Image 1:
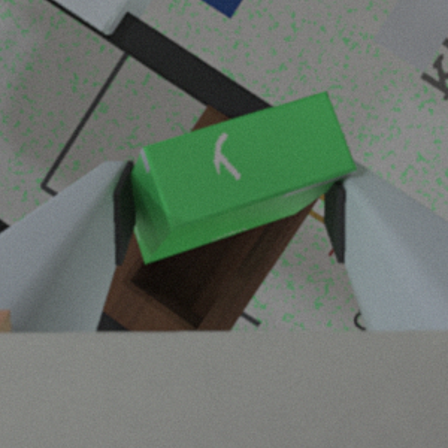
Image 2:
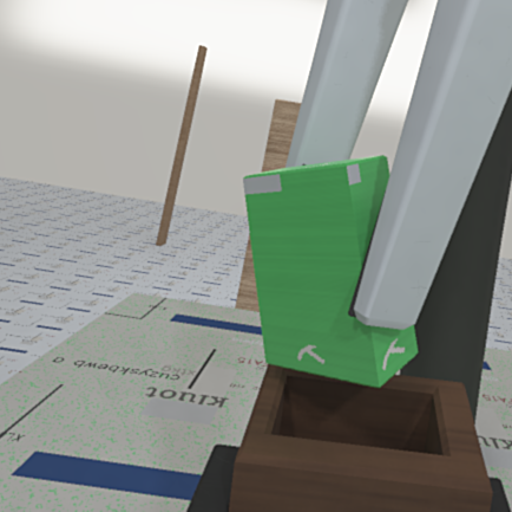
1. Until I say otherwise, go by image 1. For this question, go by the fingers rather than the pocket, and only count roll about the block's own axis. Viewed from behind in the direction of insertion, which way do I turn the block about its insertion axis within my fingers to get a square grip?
Clockwise

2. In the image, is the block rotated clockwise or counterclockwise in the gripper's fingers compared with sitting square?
counterclockwise

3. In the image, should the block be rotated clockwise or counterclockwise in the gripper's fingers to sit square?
clockwise

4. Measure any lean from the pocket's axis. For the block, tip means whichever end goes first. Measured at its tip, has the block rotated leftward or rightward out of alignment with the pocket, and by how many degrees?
Leftward, 18°

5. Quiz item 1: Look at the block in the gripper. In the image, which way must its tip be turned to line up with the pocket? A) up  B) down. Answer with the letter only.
A

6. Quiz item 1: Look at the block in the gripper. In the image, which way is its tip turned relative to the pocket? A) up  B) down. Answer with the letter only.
B

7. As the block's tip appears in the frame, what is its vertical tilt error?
Tip tilted down

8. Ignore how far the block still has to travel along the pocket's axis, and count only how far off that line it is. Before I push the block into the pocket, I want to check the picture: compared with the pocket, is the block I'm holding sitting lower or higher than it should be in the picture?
higher

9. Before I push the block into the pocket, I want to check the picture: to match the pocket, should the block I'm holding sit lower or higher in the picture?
lower

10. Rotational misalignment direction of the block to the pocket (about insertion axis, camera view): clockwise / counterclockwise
clockwise

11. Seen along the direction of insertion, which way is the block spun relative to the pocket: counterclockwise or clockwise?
It's spun clockwise.

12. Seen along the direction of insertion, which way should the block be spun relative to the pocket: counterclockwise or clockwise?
It should be spun counterclockwise.

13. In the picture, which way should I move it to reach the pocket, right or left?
left

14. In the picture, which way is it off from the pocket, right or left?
right
